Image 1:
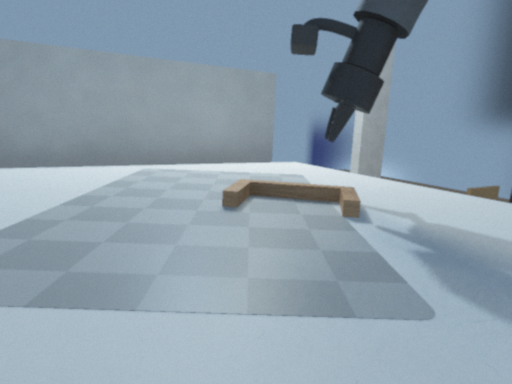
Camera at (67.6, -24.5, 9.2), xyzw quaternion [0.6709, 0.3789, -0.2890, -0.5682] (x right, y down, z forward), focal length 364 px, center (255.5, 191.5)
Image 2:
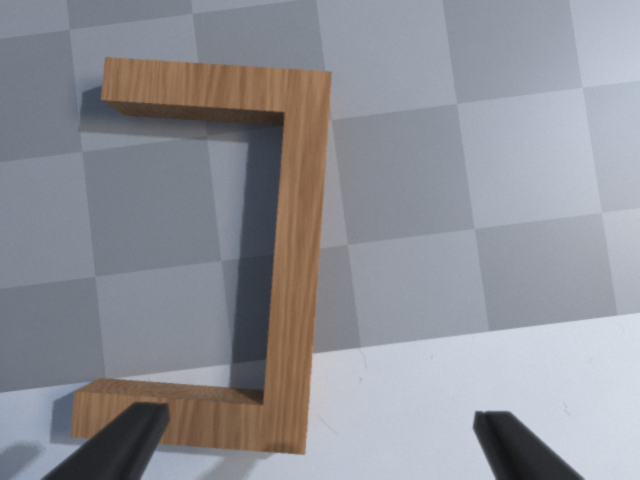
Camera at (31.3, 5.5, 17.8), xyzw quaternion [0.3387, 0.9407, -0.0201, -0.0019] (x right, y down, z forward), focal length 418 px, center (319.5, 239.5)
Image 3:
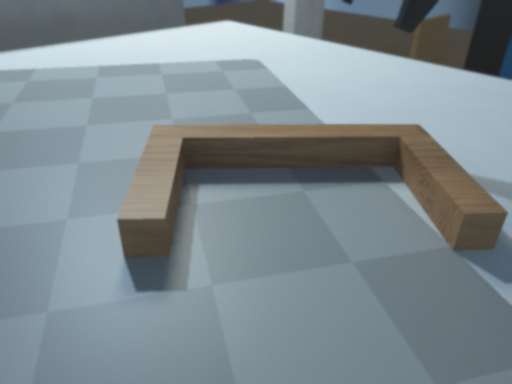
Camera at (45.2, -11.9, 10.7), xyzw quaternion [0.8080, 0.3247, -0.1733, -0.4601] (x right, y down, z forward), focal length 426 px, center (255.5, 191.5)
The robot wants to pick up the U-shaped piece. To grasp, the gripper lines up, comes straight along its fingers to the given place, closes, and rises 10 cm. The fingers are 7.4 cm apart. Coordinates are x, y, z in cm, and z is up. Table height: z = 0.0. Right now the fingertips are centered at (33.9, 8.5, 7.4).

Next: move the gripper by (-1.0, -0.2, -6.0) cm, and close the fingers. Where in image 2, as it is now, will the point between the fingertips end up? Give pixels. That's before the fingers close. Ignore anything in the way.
(338, 334)

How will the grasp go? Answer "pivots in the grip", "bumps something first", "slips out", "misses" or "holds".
holds
